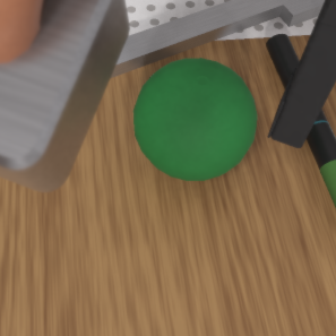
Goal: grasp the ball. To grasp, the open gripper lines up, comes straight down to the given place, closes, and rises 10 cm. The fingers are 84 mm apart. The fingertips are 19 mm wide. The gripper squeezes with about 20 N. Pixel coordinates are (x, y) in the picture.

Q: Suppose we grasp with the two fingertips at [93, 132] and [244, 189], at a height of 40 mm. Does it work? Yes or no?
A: No
